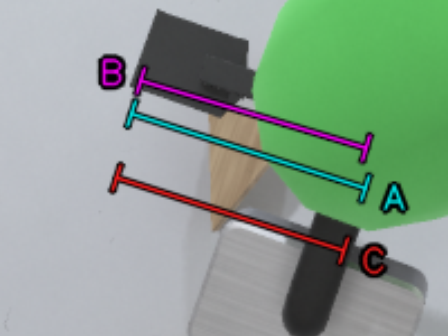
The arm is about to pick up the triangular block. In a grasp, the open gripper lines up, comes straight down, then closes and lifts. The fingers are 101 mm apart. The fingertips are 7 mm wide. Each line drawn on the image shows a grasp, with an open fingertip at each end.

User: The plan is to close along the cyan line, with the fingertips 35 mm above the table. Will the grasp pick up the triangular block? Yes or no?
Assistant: No
